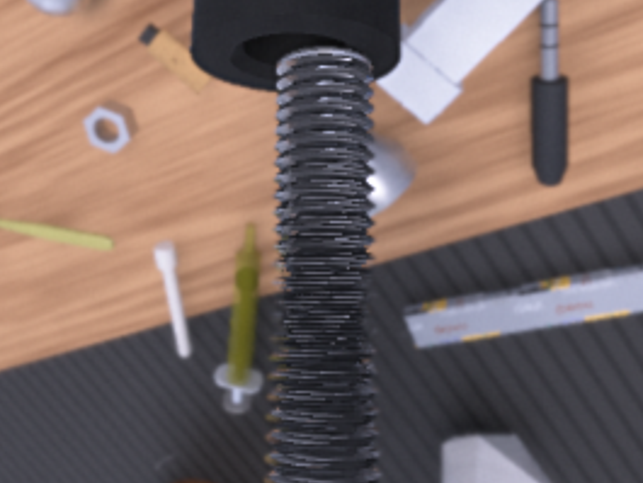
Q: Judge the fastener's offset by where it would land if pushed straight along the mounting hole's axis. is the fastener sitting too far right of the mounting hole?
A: yes
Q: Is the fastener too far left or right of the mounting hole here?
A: right
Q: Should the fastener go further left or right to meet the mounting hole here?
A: left
